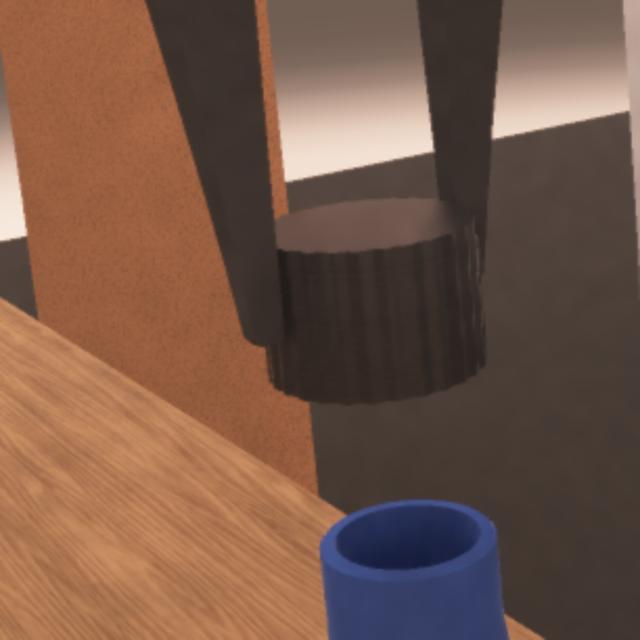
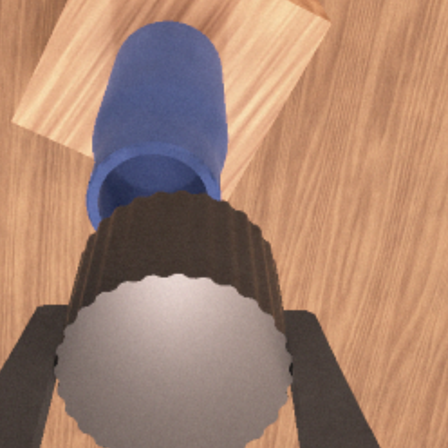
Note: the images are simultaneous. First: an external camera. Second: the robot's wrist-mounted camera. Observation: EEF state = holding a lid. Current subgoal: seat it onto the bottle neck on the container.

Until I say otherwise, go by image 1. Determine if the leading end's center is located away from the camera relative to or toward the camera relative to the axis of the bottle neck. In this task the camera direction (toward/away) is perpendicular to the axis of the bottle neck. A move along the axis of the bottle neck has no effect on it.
toward
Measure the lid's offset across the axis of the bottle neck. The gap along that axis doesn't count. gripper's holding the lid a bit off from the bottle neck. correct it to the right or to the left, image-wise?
to the right
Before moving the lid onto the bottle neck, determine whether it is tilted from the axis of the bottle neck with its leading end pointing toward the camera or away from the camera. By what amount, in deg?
0°
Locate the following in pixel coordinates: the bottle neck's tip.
(407, 535)
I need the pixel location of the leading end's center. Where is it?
(377, 365)
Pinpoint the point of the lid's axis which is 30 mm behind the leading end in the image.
(364, 232)
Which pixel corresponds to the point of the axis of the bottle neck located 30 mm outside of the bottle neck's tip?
(395, 412)
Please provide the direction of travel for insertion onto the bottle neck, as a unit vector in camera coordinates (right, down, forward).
[0.10, 0.98, 0.18]
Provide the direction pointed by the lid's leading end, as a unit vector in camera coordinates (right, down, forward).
[0.10, 0.98, 0.18]
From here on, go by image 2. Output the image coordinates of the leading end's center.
(177, 278)
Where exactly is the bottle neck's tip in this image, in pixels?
(153, 204)
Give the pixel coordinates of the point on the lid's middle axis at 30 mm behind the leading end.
(174, 368)
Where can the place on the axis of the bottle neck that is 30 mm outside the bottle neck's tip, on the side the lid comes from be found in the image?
(146, 263)
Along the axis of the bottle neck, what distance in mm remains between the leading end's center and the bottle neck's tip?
44.7 mm
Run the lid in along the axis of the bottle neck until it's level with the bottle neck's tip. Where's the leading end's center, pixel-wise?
(181, 186)
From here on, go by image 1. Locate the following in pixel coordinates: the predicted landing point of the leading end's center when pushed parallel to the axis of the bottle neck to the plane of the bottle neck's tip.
(396, 556)
